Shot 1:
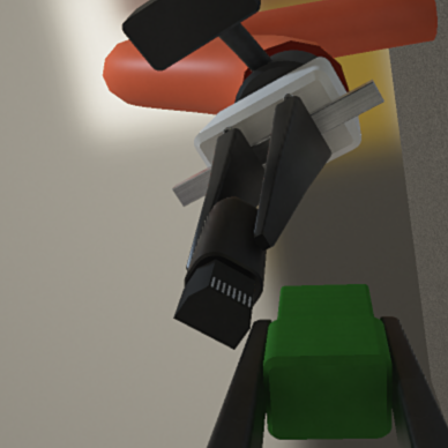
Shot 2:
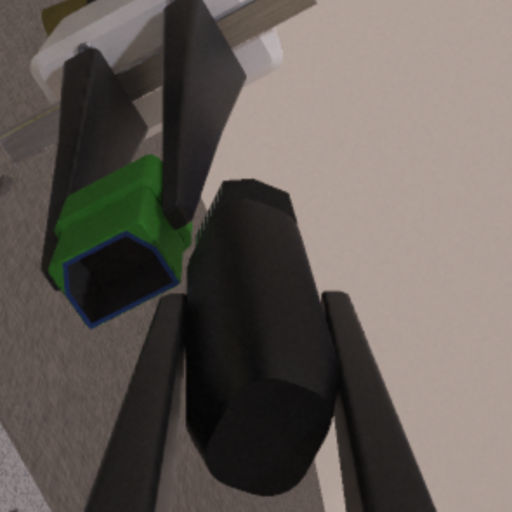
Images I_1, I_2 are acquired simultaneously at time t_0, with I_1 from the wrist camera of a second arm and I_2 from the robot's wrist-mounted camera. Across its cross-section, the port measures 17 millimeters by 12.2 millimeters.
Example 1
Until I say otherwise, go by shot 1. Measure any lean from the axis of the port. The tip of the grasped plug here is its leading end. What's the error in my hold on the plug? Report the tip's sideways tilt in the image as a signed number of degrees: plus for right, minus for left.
2.9°
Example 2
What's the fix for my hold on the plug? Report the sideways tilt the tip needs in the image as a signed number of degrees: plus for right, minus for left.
-2.9°
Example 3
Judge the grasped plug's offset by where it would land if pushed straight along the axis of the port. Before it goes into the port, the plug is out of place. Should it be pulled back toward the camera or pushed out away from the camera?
Pulled back
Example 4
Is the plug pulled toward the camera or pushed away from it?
pushed
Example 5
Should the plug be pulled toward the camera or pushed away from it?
pulled
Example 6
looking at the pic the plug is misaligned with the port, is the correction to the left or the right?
to the right
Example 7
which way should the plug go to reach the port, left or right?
right
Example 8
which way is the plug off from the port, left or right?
left
